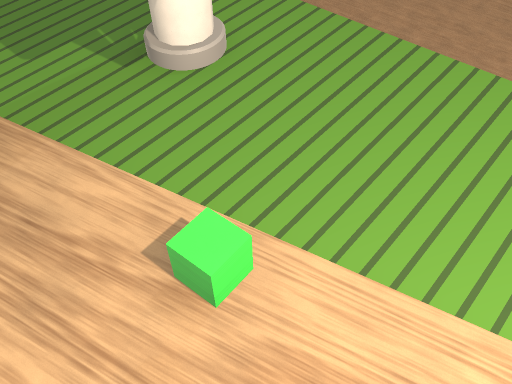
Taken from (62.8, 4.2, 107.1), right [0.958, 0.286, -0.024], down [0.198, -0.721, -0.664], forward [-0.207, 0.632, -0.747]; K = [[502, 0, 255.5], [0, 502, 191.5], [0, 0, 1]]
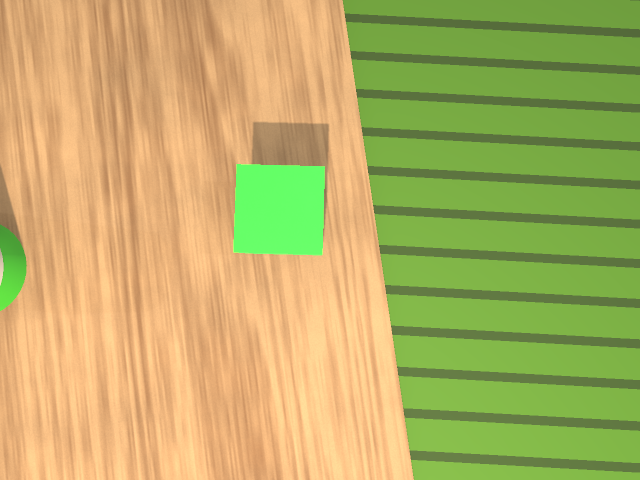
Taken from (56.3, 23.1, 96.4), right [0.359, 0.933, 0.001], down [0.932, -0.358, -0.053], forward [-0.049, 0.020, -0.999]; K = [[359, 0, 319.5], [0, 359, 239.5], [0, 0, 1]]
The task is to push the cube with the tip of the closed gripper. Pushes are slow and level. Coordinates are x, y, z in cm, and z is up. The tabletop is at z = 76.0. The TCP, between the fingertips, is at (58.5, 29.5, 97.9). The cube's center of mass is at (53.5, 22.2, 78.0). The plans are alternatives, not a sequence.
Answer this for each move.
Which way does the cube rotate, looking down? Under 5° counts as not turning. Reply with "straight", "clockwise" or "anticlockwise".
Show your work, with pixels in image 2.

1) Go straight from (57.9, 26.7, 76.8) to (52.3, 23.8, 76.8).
Center of mass: (283, 214)
Path: (392, 262) to (305, 187)
Looking along the push, its line passes 2.0 cm right of the center of mass.
Pushing on the right turns it counterclockwise.
Answer: anticlockwise

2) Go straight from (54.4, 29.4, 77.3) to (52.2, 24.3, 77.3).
Center of mass: (283, 214)
Path: (416, 182) to (313, 180)
Looking along the push, its line passes 2.0 cm right of the center of mass.
Pushing on the right turns it counterclockwise.
Answer: anticlockwise

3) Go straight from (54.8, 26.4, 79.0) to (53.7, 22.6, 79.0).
Center of mass: (283, 214)
Path: (373, 206) to (292, 211)
The line of the push goes through the center of mass.
That leaves almost no lever to turn it.
Answer: straight
